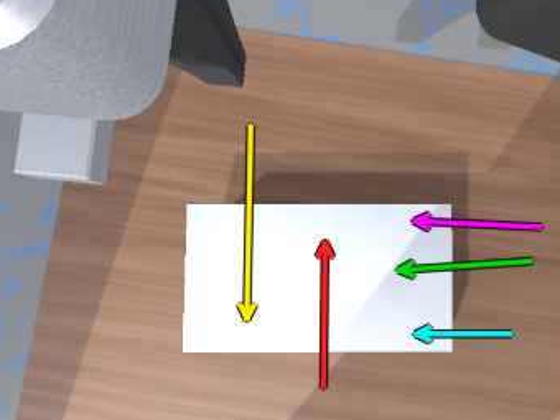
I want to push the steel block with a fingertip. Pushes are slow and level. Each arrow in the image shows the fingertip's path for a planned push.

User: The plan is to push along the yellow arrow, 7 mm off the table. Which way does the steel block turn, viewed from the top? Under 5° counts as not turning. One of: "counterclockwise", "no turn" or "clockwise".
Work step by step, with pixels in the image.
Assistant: The push goes from (250, 126) to (246, 318).
In the image, it goes mostly down.
The center of mass is at (326, 277).
The push's line passes left of the center of mass.
Pushing down, left of the center of mass, turns it counterclockwise.
Answer: counterclockwise
